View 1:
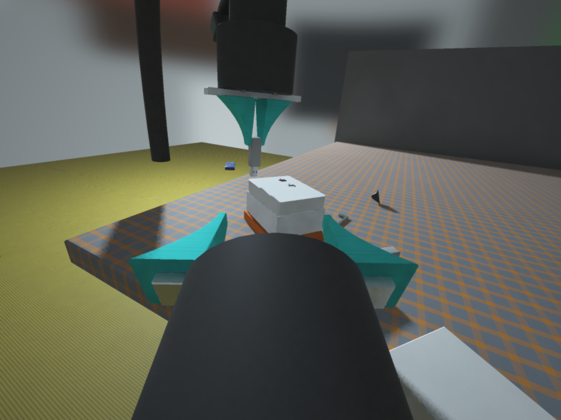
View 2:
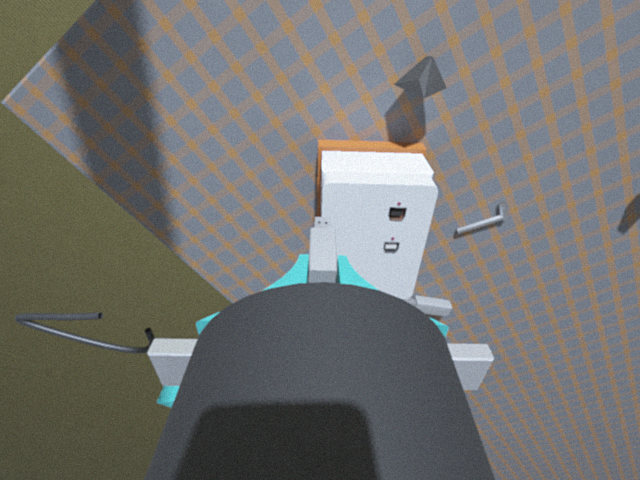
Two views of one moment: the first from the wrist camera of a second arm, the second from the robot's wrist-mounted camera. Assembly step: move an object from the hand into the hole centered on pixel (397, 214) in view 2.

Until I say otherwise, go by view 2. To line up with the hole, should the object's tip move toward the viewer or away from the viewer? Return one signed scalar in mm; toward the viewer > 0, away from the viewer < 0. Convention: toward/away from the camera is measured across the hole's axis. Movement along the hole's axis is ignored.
-8.2
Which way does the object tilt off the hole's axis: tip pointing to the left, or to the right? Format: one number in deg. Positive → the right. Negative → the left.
-1
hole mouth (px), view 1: [282, 180]
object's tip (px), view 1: [253, 175]
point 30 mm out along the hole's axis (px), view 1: [284, 156]
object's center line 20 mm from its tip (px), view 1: [254, 158]
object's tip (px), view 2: [322, 222]
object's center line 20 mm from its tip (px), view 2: [322, 245]
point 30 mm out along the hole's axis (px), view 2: [407, 247]
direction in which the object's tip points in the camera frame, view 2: [-0.01, -0.59, 0.80]
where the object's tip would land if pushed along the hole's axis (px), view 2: [322, 213]
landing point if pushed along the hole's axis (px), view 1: [253, 183]
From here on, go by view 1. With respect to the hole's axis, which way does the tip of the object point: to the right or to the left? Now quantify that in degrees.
1 degree left
